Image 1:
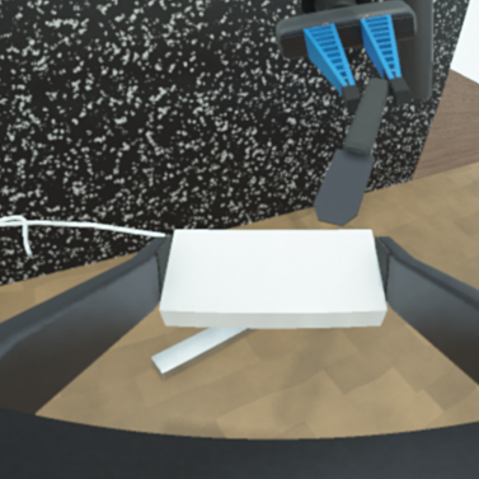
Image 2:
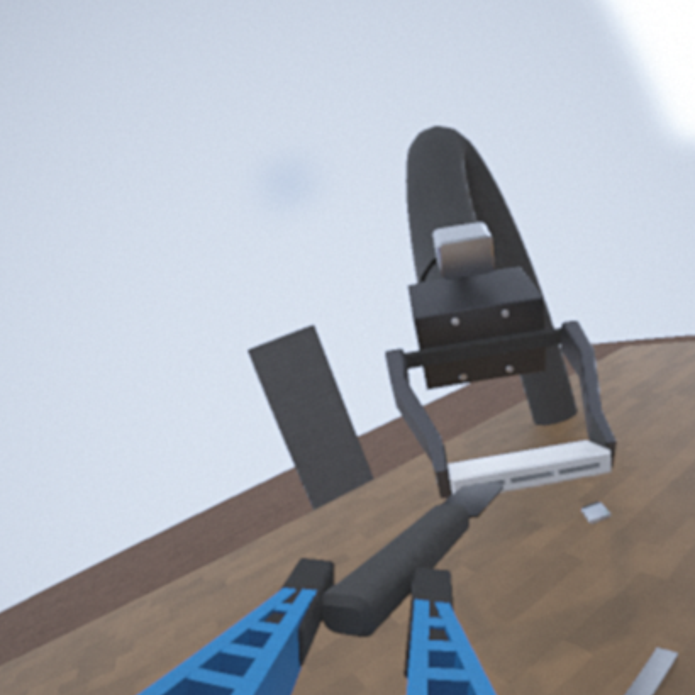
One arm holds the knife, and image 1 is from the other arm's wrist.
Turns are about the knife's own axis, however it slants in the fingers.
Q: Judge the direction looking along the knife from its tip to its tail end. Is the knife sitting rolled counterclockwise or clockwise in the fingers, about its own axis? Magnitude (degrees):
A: clockwise, 12 deg
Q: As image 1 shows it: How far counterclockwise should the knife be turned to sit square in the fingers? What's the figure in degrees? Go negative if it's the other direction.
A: 12
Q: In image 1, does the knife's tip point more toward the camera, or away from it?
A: toward
